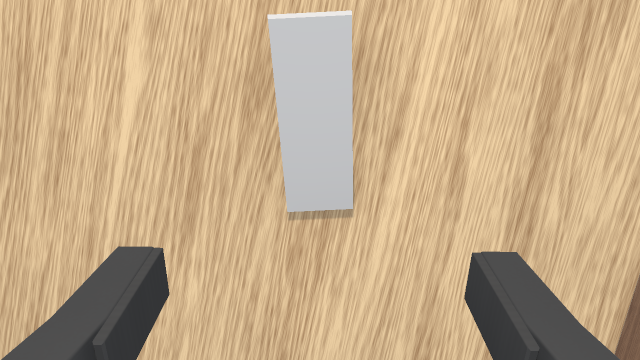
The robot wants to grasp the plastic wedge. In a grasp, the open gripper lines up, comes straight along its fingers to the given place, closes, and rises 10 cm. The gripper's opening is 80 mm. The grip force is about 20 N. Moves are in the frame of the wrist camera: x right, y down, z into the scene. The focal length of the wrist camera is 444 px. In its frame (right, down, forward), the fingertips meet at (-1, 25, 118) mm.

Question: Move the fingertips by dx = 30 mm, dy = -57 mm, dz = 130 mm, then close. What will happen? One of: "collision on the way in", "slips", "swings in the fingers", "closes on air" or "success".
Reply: collision on the way in

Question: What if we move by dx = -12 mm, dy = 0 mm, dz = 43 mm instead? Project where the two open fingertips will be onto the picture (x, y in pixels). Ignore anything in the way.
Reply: (174, 246) and (394, 249)

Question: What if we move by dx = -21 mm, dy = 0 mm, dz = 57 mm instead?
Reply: (162, 241) and (365, 244)
